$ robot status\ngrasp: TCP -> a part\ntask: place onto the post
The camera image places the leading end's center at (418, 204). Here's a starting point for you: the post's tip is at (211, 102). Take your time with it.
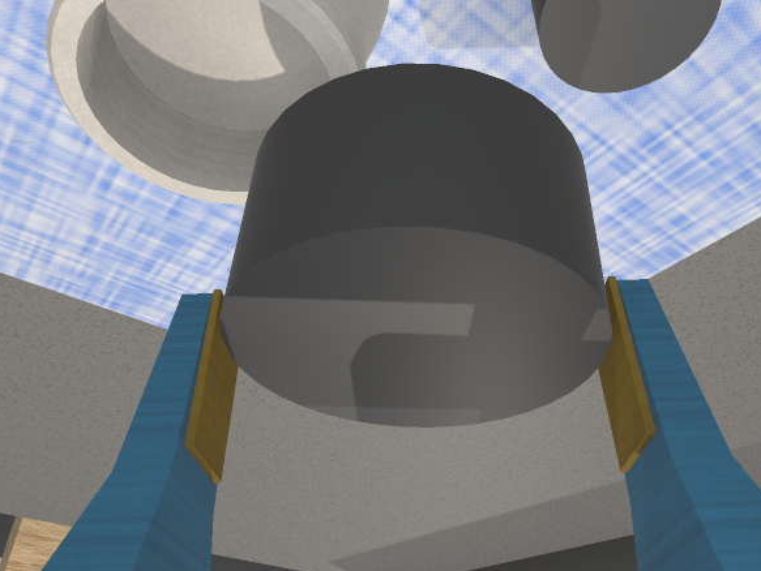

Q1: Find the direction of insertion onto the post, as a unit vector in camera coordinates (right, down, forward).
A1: [0.00, -0.83, 0.56]
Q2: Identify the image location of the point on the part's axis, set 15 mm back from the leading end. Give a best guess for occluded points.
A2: (416, 275)
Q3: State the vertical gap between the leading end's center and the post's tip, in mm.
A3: 10
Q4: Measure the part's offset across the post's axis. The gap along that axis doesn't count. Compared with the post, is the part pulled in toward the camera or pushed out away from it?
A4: Pushed out
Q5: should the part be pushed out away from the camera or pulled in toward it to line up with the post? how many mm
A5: pulled in toward the camera, 7 mm
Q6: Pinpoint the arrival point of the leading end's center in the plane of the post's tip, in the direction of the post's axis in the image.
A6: (417, 164)
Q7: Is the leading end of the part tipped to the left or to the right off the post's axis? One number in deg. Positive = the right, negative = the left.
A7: 2
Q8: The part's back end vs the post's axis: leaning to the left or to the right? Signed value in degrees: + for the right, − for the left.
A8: -2
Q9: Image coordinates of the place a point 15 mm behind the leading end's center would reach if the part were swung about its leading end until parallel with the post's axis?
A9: (419, 273)
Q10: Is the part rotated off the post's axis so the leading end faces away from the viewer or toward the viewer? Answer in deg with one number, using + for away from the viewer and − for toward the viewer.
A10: -1
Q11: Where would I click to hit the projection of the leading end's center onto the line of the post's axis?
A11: (200, 143)
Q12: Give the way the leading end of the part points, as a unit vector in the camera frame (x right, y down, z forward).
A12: [0.04, -0.84, 0.55]
